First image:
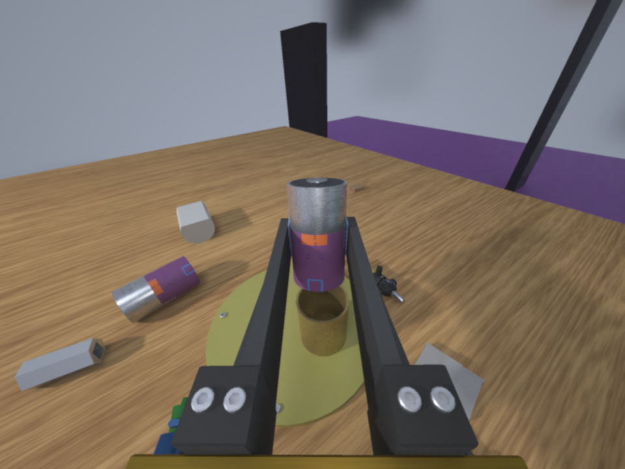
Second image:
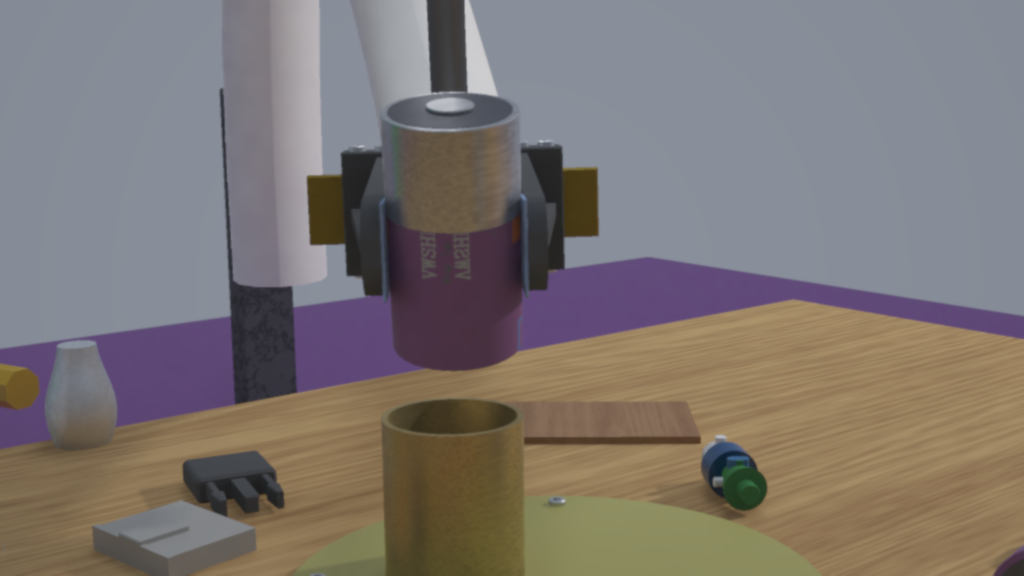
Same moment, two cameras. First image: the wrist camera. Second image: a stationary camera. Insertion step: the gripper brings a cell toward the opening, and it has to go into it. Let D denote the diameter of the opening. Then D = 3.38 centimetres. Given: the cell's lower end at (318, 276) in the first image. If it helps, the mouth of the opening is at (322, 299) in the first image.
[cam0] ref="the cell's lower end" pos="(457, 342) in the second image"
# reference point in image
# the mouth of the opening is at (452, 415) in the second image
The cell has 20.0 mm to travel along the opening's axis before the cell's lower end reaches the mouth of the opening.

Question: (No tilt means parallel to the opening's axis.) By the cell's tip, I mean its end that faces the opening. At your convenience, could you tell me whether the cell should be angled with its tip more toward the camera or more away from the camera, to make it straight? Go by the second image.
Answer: Toward
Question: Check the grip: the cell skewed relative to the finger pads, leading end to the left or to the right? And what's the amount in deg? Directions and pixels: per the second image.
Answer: 0°
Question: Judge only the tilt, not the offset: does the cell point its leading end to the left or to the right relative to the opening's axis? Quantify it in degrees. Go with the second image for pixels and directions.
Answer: 1° right
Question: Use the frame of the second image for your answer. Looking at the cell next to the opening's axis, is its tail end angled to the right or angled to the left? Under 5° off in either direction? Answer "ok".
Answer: ok
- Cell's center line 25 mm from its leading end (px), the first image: (318, 241)
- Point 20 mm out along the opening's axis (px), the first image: (321, 279)
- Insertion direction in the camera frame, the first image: [0.05, 0.81, 0.59]
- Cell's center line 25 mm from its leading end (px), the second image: (454, 251)
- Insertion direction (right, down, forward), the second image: [0.01, 0.99, 0.17]
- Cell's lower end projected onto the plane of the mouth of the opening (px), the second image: (459, 418)
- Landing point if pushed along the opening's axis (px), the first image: (319, 296)
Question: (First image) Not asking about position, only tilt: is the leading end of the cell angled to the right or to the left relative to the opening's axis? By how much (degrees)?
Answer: 1° left
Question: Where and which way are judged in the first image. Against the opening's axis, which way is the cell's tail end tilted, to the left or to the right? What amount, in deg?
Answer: 1° right
